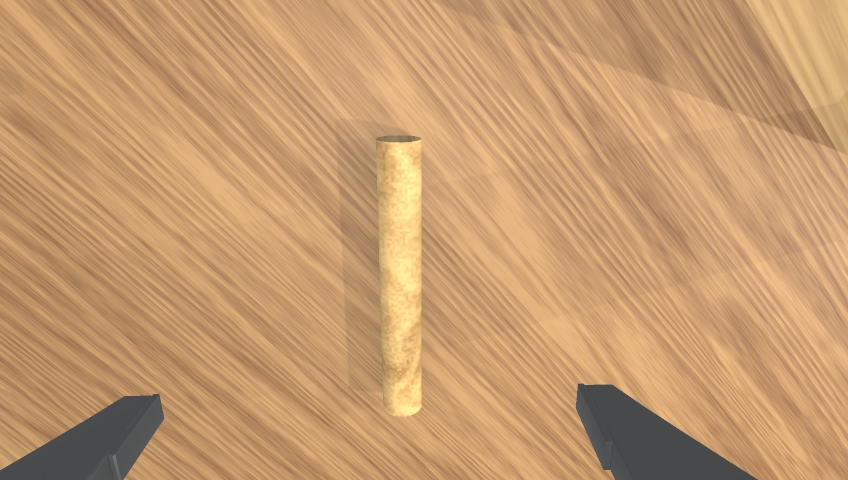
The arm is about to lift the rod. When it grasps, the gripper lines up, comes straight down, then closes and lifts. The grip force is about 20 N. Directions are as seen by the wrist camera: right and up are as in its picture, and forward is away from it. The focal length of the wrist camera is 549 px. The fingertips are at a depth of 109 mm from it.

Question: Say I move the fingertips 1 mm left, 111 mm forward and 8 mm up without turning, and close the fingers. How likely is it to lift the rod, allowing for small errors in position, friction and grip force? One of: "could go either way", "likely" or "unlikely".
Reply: unlikely

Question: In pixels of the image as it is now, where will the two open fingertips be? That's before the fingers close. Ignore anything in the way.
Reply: (292, 303) and (498, 298)

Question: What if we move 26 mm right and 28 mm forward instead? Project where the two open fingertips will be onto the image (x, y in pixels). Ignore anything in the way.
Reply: (320, 371) and (647, 363)

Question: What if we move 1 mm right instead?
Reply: (166, 405) and (579, 395)
